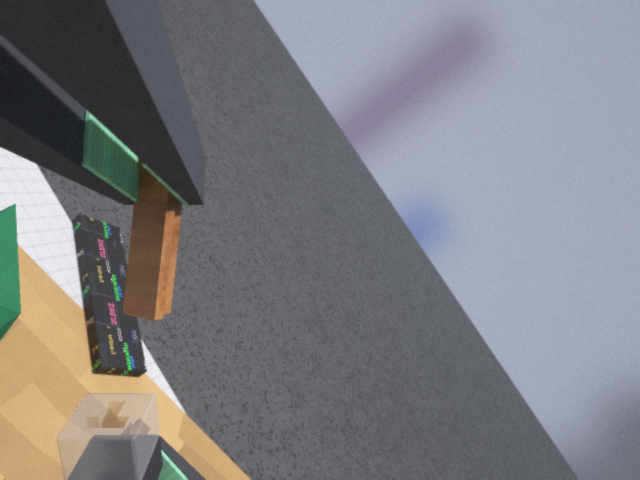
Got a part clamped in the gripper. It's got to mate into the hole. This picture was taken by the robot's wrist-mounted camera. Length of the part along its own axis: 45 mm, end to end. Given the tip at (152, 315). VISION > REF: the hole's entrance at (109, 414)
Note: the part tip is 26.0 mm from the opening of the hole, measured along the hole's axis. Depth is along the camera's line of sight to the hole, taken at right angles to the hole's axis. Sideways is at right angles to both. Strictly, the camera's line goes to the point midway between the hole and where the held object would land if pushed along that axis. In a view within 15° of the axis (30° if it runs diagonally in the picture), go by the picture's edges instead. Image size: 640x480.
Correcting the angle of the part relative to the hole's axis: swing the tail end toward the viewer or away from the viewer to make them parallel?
Toward
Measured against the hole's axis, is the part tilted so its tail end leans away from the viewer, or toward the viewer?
Away
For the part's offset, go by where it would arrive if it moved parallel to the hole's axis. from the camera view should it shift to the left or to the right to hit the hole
to the left
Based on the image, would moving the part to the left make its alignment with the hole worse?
No
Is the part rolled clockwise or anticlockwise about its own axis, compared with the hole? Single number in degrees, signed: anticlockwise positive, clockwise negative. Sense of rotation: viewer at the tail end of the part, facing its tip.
-25
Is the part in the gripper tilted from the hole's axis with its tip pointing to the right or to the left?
Left
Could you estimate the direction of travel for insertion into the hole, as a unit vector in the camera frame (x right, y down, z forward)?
[-0.01, 0.95, 0.31]
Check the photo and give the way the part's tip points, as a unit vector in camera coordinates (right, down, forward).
[-0.12, 0.99, 0.04]
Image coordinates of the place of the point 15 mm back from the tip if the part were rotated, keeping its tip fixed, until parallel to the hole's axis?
(146, 256)
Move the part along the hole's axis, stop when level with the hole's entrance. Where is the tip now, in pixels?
(161, 406)
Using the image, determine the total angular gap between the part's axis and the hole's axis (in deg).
17
